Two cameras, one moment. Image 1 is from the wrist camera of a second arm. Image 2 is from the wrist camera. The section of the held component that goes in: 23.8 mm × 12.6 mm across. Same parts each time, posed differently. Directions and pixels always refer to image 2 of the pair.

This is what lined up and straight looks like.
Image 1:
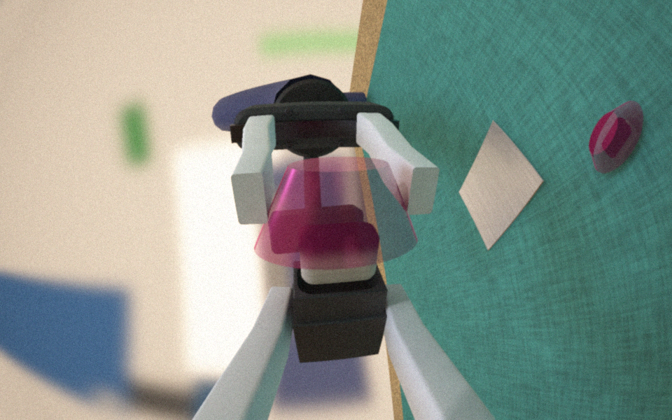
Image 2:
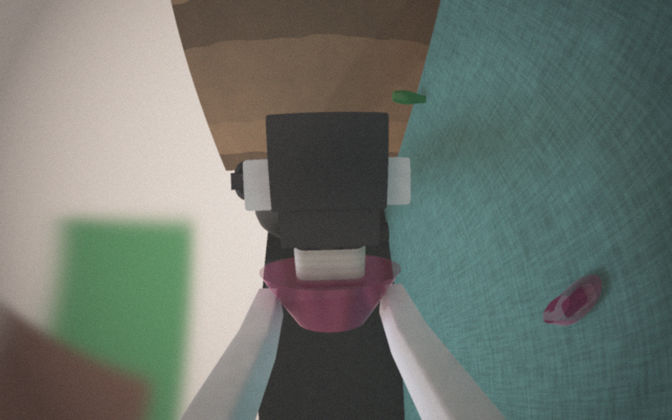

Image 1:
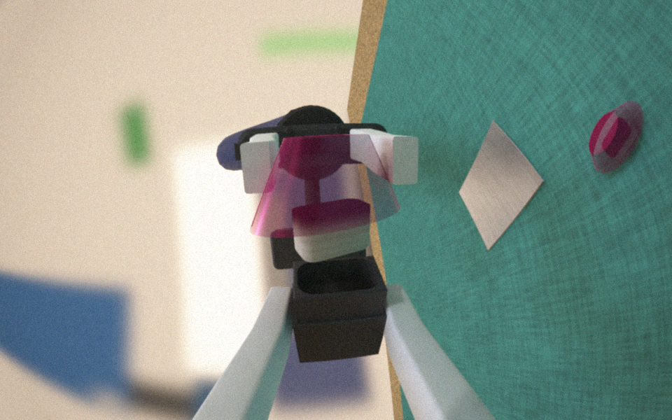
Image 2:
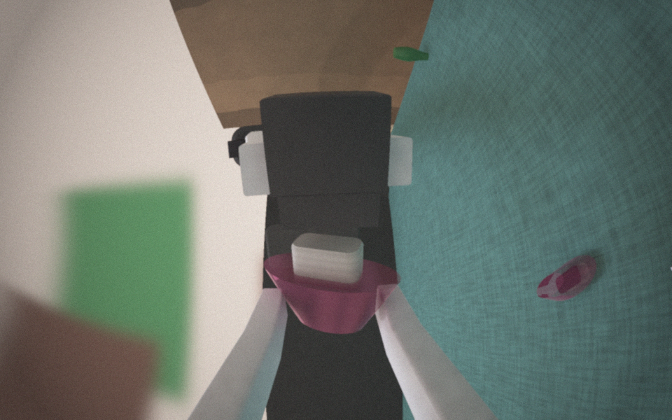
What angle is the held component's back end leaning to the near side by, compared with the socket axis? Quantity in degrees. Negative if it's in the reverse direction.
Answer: 11

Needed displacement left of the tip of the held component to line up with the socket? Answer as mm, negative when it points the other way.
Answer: -1.1

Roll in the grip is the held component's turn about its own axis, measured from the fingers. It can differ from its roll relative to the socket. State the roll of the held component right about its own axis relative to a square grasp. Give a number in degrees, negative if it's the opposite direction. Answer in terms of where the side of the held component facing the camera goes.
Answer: -19

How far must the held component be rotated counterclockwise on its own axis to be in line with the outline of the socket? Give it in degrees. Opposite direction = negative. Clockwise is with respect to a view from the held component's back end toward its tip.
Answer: -19

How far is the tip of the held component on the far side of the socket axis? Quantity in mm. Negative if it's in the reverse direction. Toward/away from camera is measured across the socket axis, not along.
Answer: -4.0
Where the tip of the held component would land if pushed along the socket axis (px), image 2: (326, 220)
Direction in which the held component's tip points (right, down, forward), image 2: [-0.02, -0.95, -0.30]
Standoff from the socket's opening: 8.4 mm

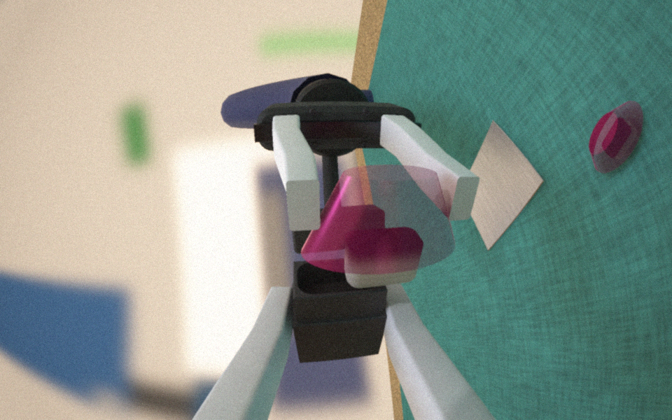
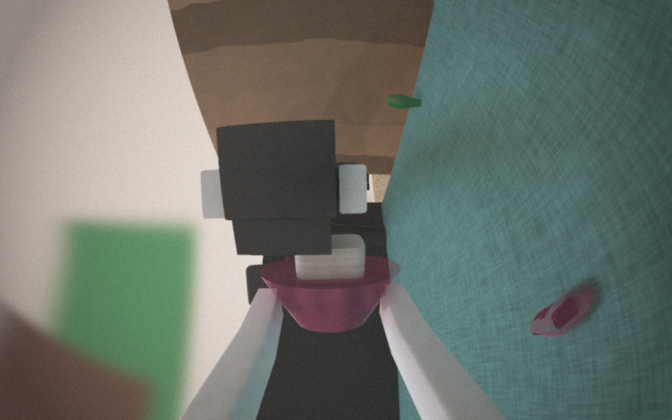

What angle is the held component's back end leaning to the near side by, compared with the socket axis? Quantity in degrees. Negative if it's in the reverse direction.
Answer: 0

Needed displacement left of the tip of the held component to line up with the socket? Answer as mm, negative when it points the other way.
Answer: 14.4

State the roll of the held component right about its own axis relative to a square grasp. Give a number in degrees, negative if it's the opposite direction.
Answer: 0

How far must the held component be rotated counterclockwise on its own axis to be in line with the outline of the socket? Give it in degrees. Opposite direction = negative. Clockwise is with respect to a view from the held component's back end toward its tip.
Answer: 1

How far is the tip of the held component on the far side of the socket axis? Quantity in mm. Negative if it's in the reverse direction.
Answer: 0.1
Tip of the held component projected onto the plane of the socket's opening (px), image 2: (329, 241)
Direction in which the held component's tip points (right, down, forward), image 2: [-0.02, -0.96, -0.29]
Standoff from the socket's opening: 0.2 mm

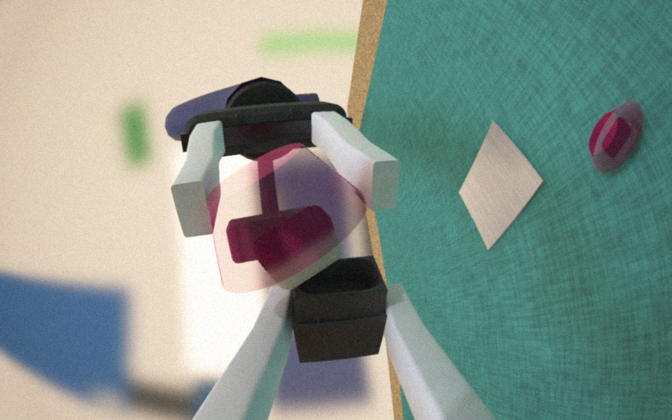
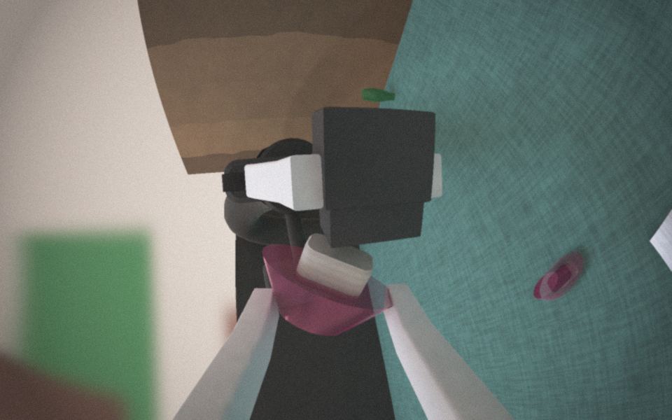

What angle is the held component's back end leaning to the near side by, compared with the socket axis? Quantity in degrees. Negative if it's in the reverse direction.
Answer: -3

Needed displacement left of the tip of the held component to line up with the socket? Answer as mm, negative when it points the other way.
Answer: -8.8

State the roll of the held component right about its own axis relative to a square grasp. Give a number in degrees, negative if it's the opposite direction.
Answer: -12

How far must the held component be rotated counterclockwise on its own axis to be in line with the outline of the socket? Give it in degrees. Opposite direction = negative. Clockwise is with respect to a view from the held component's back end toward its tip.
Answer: -21

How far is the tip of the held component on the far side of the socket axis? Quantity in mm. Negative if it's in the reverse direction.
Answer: -3.6
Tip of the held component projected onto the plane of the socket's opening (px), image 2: (341, 235)
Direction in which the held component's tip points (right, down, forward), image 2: [0.34, -0.87, -0.36]
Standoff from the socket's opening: 5.8 mm

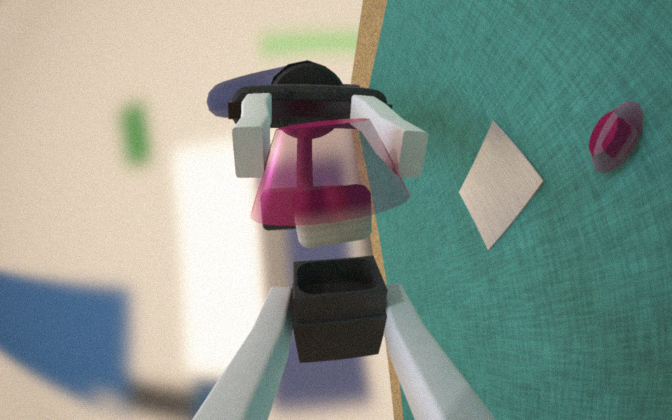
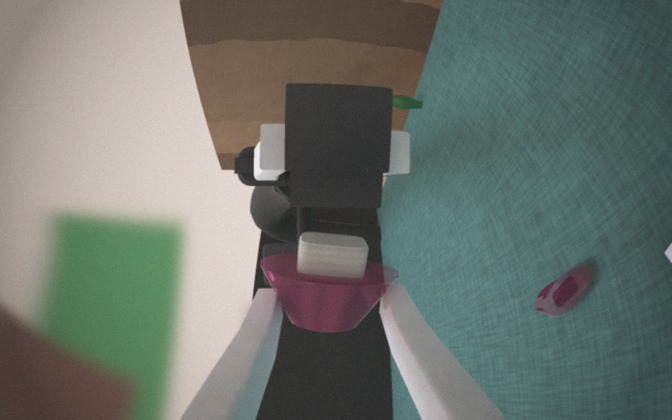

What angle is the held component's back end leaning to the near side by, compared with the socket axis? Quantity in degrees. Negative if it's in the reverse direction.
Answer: 3

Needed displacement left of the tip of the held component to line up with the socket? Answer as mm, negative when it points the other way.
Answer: 0.3

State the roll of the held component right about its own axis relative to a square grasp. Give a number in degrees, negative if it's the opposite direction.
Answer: 0

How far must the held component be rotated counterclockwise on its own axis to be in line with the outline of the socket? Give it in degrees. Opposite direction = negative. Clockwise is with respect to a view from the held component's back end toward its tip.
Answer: -1

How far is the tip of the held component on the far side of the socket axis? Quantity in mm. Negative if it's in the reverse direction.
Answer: -7.0
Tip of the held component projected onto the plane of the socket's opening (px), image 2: (335, 206)
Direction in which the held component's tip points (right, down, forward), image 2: [0.11, -0.97, -0.21]
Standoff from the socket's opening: 12.0 mm

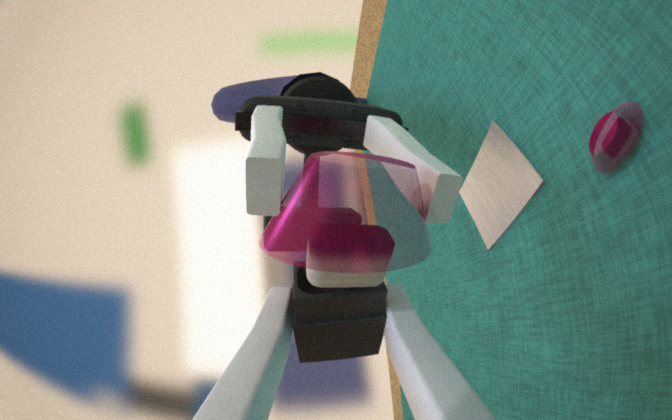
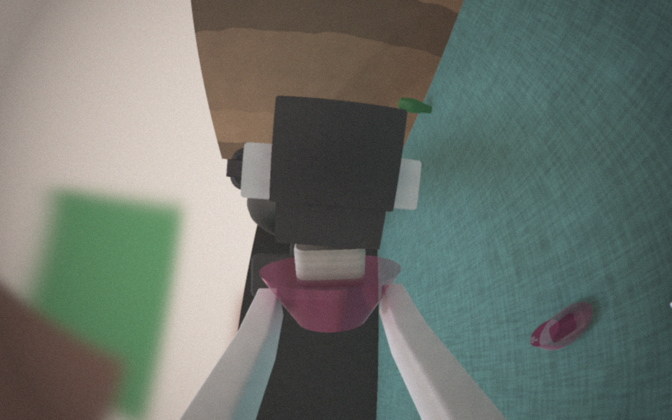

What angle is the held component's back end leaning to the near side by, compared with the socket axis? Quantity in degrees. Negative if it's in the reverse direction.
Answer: 0

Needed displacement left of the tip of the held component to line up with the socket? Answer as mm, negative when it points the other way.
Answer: 1.1

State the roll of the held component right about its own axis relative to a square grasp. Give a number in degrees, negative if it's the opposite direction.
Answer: 0

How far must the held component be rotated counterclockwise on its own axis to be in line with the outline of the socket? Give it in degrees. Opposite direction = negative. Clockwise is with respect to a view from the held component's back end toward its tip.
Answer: 0

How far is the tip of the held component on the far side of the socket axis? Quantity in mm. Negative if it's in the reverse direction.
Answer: 5.1
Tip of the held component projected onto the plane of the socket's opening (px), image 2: (331, 228)
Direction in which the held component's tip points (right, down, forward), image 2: [-0.02, -0.95, -0.30]
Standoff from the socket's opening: 5.0 mm
